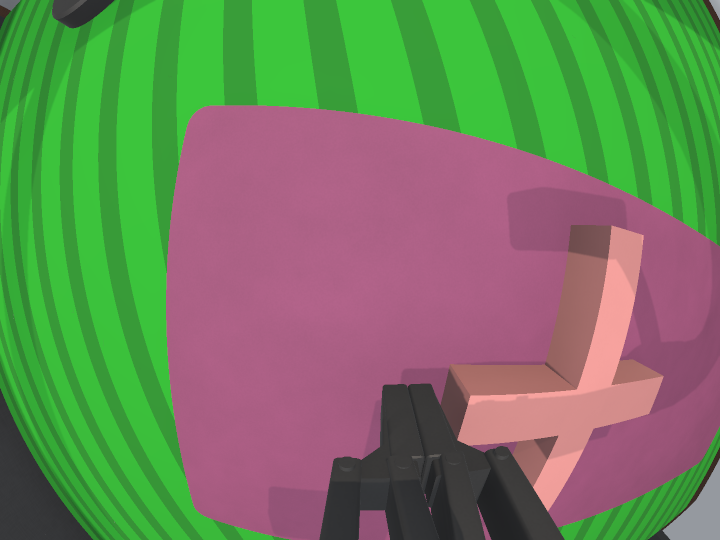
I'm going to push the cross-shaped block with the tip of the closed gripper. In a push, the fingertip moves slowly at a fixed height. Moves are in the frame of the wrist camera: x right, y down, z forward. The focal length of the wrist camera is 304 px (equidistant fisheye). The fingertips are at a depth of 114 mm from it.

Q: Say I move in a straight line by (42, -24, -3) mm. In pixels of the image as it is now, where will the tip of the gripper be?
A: (508, 344)

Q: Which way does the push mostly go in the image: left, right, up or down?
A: right

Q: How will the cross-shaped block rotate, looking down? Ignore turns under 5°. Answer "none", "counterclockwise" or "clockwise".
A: clockwise
